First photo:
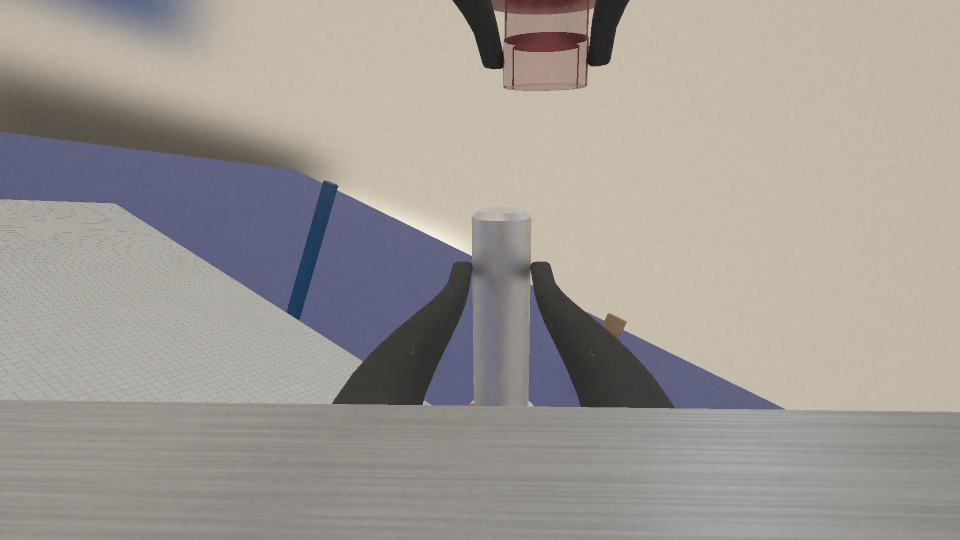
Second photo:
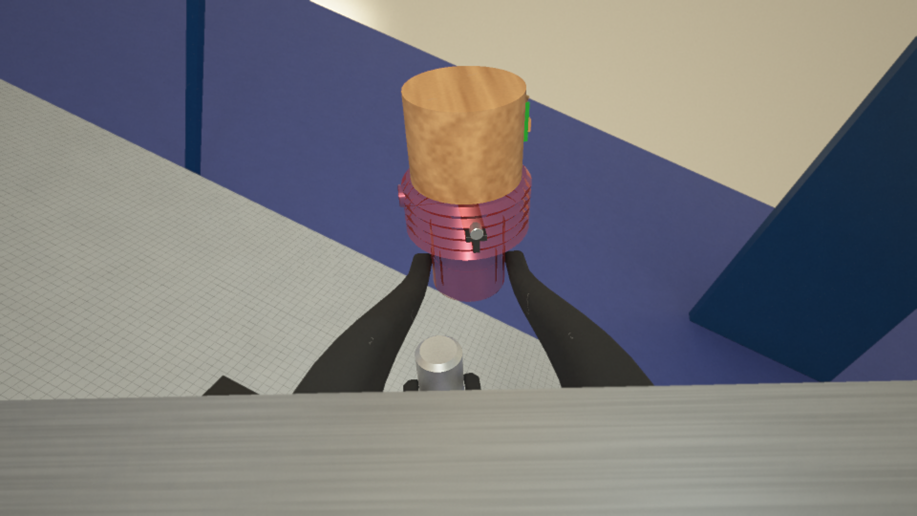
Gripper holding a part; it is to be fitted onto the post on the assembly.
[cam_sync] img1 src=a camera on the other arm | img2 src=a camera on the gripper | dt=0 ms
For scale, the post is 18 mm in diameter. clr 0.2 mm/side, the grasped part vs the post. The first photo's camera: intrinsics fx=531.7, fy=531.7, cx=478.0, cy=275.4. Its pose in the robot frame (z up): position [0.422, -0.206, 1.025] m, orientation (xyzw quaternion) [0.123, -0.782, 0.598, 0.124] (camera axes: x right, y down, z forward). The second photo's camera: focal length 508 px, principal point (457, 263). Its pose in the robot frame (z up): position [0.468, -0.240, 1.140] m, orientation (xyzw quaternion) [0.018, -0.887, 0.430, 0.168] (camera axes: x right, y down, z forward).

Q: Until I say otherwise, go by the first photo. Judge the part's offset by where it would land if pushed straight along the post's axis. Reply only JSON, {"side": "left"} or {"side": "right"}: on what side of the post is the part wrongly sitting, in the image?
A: {"side": "right"}
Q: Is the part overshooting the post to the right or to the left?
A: right
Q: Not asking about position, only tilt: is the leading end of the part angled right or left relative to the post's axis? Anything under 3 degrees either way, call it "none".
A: none
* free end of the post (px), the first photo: (501, 209)
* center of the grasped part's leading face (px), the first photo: (544, 87)
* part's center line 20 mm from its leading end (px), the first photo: (546, 9)
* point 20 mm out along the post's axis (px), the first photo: (501, 141)
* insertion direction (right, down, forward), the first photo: [0.01, 0.97, 0.25]
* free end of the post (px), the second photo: (438, 349)
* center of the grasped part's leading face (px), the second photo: (468, 277)
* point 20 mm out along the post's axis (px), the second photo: (434, 311)
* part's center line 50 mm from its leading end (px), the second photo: (465, 136)
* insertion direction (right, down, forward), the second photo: [0.04, 0.77, 0.64]
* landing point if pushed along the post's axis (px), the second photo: (470, 347)
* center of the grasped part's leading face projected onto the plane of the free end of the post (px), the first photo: (542, 210)
